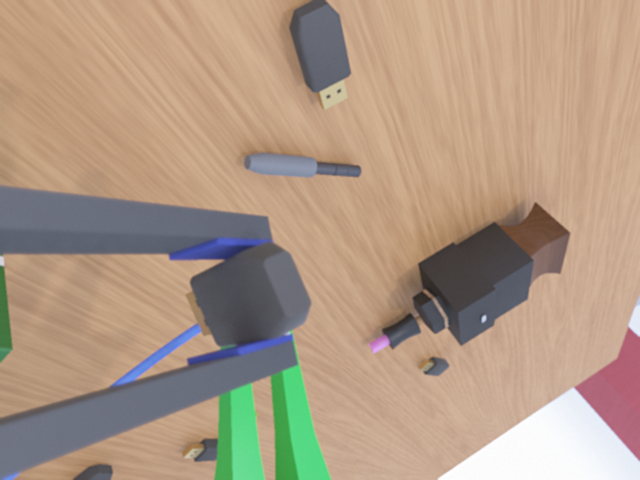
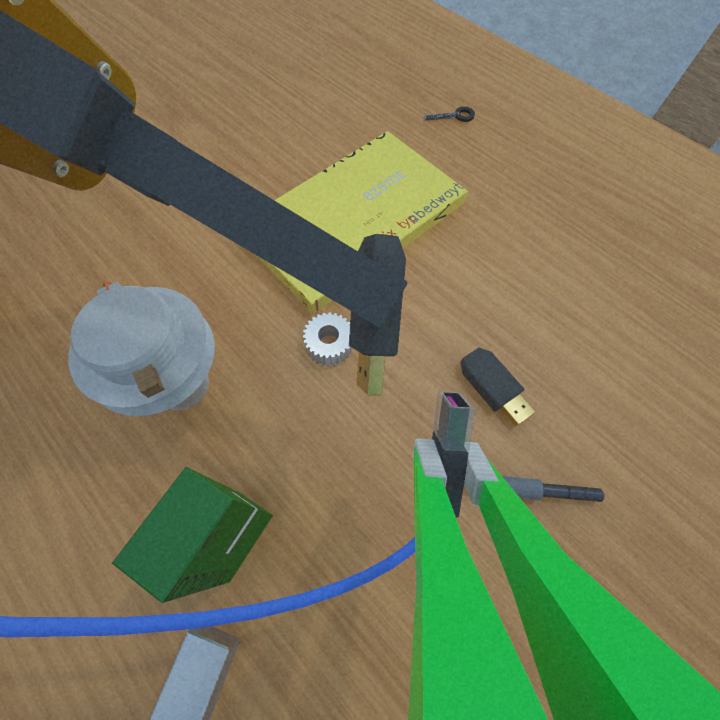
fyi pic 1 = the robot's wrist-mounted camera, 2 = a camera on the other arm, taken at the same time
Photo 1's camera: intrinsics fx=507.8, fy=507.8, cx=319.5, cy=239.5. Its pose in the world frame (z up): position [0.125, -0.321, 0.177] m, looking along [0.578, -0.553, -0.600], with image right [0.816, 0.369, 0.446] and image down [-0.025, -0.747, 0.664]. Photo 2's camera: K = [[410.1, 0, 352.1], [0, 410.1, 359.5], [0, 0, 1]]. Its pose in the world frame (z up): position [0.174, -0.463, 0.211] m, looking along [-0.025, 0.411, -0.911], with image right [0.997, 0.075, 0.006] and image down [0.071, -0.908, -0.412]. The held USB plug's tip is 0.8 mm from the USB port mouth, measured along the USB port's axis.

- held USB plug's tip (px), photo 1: (201, 312)
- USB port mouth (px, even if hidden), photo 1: (285, 303)
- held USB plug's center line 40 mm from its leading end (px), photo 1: (276, 287)
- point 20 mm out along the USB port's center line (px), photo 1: (324, 298)
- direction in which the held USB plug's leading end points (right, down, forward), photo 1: [-0.56, 0.23, 0.79]
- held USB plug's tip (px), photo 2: (368, 390)
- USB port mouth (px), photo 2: (455, 399)
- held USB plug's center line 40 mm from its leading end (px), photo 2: (379, 253)
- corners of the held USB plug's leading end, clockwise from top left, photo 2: (355, 385), (369, 385), (382, 395), (367, 395)
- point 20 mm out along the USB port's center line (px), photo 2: (465, 334)
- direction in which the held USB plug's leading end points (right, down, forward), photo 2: [-0.07, 0.98, 0.18]
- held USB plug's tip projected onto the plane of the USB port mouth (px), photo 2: (368, 392)
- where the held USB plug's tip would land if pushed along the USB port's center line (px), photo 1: (200, 312)
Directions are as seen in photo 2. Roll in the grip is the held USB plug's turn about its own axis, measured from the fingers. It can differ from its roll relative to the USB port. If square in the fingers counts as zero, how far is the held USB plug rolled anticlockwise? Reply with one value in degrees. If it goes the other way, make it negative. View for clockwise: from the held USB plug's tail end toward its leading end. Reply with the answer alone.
13.9
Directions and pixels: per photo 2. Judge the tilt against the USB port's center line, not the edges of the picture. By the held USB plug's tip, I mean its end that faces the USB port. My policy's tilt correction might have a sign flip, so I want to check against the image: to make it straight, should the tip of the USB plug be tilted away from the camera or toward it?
The tip should be tilted away from the camera.
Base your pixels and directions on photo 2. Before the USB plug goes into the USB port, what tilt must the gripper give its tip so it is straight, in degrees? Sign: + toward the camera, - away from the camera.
-3.8°
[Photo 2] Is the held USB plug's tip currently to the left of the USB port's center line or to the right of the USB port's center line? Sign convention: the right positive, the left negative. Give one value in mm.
-26.0
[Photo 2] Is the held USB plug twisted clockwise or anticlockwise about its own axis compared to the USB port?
anticlockwise
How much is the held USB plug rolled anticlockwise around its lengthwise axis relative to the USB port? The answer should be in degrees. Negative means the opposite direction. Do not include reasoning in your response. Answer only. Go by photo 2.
13.9
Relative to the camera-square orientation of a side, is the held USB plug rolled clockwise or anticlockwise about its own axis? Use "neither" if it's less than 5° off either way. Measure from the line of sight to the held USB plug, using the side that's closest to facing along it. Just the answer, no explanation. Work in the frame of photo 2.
anticlockwise
